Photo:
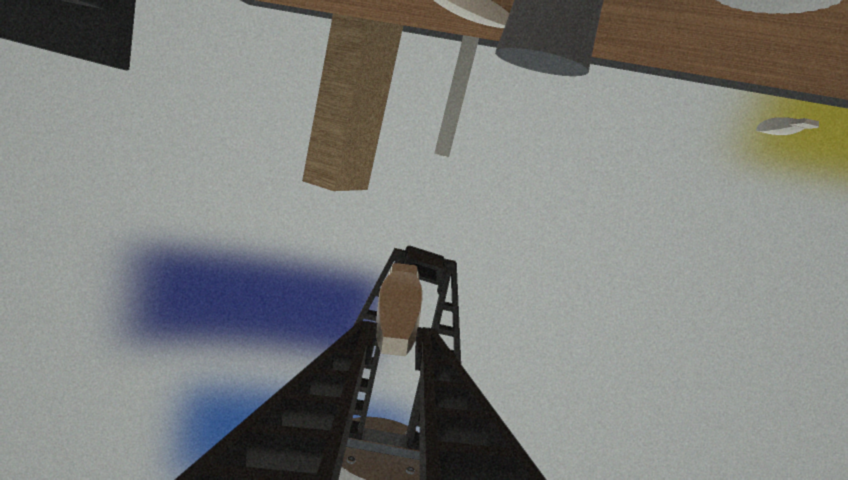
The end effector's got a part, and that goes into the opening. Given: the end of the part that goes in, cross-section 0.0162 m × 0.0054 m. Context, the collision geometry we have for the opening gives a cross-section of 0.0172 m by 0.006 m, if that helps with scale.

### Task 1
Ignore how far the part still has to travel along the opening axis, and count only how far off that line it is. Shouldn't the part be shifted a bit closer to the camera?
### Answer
No
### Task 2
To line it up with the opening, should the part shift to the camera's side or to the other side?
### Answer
the other side
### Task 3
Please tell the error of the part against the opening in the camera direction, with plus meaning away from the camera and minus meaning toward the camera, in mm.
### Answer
-2.5 mm
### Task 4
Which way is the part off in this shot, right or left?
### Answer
It's off to the left.
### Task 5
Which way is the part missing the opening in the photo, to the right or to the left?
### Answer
It's missing it to the left.
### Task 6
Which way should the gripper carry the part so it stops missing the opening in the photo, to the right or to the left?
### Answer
It should carry it to the right.
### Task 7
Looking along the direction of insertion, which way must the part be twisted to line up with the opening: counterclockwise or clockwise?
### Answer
clockwise
